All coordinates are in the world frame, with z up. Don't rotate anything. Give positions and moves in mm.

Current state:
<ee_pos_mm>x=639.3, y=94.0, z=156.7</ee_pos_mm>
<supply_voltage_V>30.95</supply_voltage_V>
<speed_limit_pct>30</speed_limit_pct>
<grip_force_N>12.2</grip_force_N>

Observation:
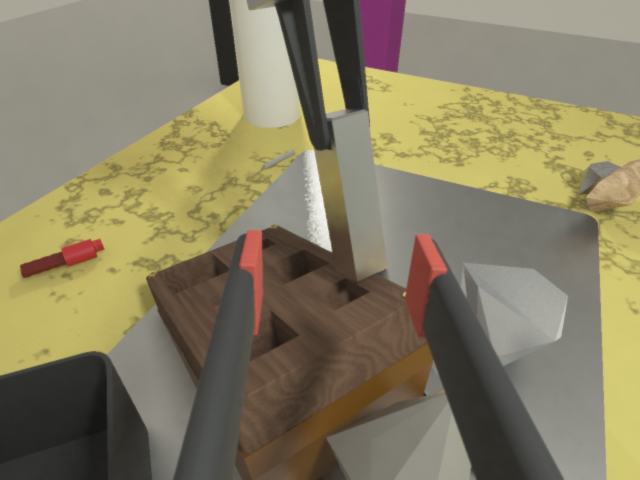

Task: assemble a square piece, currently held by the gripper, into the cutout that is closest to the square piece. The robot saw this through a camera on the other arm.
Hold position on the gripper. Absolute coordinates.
x=639.3, y=94.0, z=156.7
